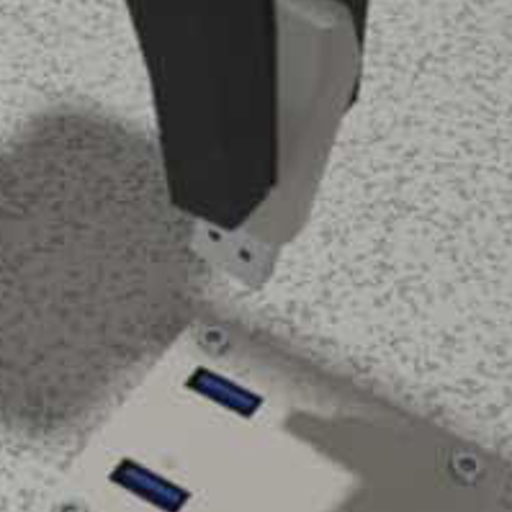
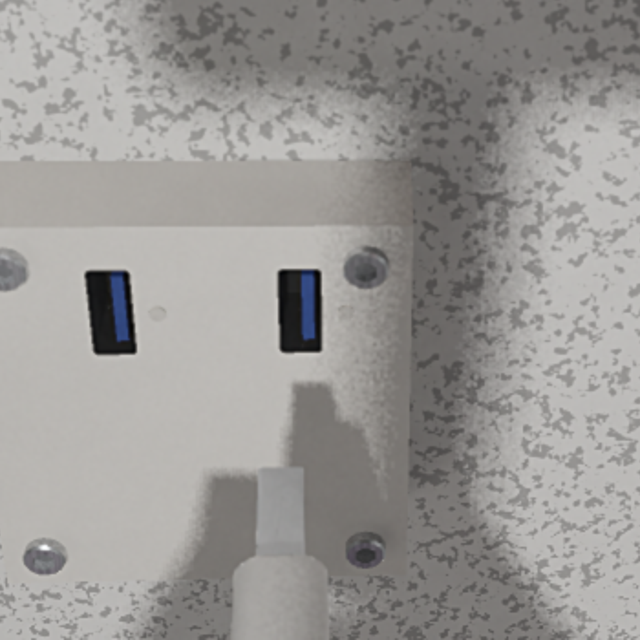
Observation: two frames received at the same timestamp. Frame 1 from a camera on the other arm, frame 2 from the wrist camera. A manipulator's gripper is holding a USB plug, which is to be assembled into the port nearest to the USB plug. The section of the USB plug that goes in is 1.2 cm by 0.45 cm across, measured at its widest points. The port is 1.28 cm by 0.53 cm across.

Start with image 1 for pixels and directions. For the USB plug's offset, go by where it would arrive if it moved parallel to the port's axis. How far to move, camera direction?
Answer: 1 mm away from the camera.

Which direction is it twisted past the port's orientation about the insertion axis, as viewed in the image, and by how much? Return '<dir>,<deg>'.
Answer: clockwise,3

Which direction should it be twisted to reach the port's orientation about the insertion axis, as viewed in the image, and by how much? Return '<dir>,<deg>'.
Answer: counterclockwise,3

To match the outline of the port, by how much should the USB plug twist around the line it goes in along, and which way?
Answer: Anticlockwise, 3°.

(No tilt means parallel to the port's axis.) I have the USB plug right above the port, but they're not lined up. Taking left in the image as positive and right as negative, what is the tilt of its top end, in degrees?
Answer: -7°

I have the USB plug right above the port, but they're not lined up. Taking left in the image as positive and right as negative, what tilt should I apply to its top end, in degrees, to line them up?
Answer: 7°

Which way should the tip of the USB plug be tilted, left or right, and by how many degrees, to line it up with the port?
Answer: Right, 7 degrees

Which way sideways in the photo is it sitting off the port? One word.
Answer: left
